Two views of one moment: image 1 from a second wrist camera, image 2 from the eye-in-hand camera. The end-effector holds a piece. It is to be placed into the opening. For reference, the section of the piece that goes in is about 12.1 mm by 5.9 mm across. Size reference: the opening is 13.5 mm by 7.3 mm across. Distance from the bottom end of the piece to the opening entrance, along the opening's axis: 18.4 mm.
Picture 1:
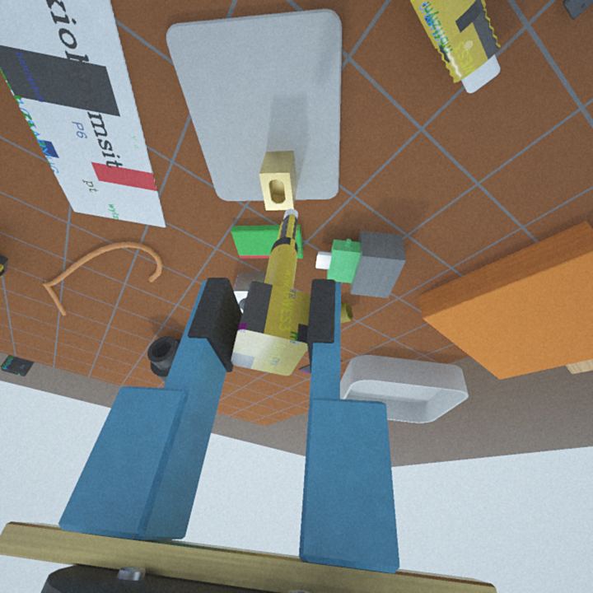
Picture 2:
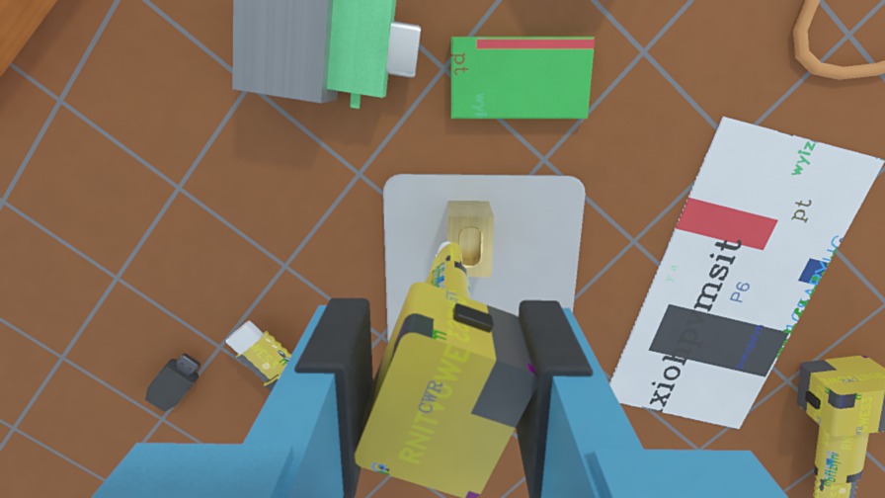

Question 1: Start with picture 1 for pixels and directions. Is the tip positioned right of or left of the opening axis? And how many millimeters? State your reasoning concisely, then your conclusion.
Tip at [289, 218], opening at [277, 192]
Gap along the axis ≈ 18.4 mm
Pushed straight in, it lands at [293, 195]
Its miss has a component of 17.0 px right
Scale that way ≈ 1.96 px/mm
Offset = 17.0 / 1.96 = 8.7 mm
So: right, 8.7 mm
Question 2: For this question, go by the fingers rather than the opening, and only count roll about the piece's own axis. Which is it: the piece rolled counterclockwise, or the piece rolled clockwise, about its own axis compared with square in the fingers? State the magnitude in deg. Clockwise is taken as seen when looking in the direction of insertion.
clockwise, 20 deg
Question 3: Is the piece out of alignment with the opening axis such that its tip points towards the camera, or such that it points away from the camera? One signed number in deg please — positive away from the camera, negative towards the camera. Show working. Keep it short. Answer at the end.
If it were straight, the piece would be seen about 38° from end-on
It's seen about 38° from end-on
Its rear end leans 38 - 38 = 0°
So: 0
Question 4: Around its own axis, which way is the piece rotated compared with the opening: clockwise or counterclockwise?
clockwise
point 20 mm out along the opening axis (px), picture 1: [271, 217]
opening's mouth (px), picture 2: [470, 247]
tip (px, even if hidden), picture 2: [444, 260]
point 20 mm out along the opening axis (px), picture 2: [473, 269]
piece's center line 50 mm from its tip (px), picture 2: [443, 348]
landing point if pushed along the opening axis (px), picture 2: [445, 240]
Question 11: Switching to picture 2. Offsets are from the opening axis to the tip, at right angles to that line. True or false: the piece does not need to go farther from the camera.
False
